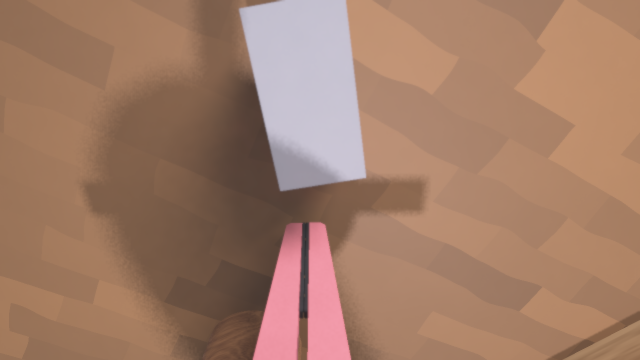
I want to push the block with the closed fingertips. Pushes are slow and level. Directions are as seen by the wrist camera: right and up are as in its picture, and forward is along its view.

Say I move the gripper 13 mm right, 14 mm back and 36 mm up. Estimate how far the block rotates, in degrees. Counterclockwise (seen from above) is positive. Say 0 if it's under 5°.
7
